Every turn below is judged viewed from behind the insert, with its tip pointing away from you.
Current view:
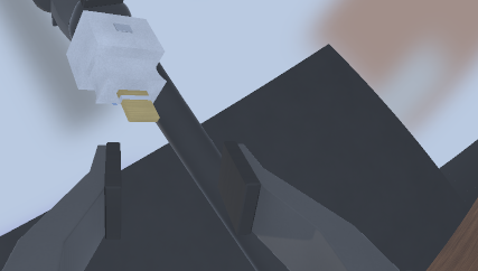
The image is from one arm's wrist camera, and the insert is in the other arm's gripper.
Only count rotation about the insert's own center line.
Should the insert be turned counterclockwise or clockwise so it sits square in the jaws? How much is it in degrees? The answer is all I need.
Clockwise, 17°

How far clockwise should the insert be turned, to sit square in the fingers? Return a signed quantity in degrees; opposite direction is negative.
17
